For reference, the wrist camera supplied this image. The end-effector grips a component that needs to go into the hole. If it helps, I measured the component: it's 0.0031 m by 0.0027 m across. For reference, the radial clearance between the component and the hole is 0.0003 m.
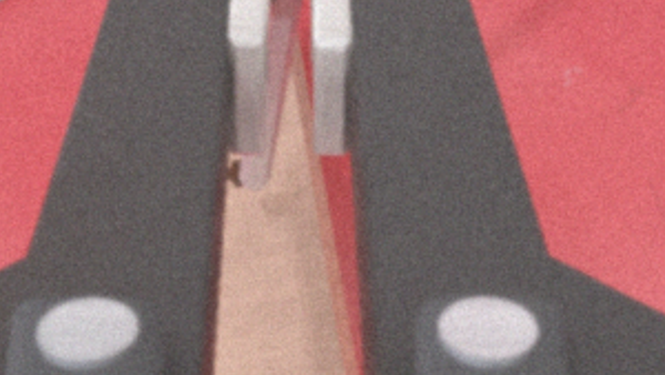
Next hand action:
Swing the component's top 11 degrees to the left, pivoting on its tip. Twist it 8 degrees anticlockwise, as seen from its top. Shift the component 1 mm to the left and 4 mm away from the viewer. Then push it straight in.

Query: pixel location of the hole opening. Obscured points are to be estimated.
[244, 172]

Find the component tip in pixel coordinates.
[254, 179]

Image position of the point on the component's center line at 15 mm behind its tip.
[268, 96]

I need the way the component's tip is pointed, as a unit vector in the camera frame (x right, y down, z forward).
[-0.13, 0.56, 0.81]

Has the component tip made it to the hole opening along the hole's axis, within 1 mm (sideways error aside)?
No

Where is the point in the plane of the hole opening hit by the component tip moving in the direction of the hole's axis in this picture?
[260, 204]
